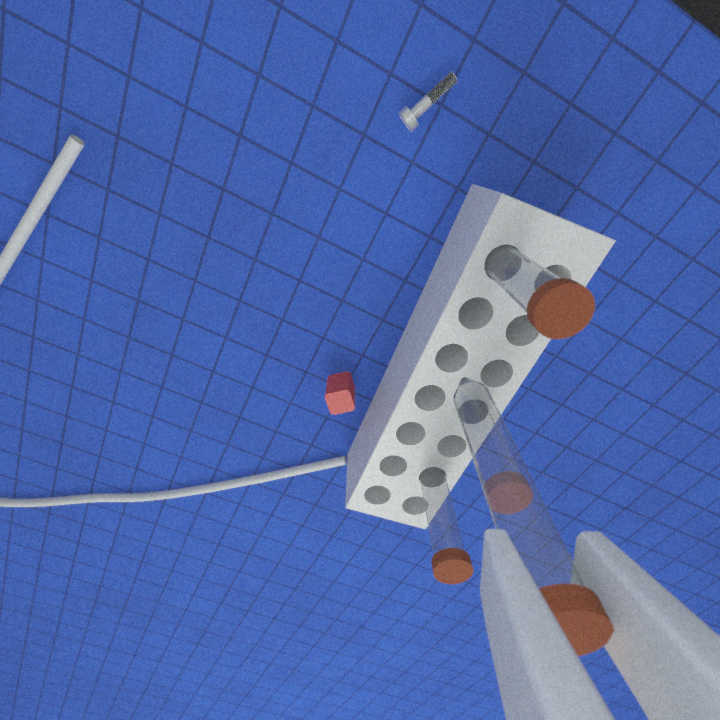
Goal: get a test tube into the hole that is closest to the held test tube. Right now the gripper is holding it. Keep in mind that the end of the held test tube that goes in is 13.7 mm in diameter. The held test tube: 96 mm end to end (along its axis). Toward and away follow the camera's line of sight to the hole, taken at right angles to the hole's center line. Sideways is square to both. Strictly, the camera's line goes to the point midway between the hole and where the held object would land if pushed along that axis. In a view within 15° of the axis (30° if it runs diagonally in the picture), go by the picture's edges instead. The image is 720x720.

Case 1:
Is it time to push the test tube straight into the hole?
No. Move the test tube 1.3 mm left and 1.8 mm closer to the camera. Then slide it straight in.
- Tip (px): [464, 380]
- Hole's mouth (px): [451, 358]
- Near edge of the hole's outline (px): [445, 345]
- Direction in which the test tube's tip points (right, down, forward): [0.04, -0.47, 0.88]
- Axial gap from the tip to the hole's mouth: 17.5 mm
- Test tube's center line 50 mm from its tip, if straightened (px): [503, 467]
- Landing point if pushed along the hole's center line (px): [455, 360]
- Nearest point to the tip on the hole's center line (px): [460, 378]
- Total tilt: 1.1°
